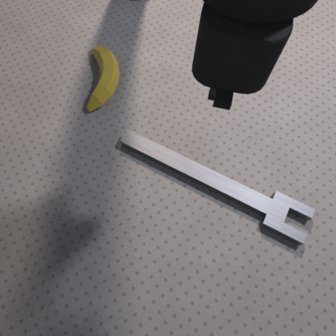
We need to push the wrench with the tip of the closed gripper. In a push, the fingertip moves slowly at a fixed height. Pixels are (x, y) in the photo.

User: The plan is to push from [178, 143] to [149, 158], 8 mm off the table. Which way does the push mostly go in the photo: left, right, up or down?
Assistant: left

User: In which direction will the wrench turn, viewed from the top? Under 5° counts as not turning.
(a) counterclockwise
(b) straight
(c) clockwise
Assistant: a
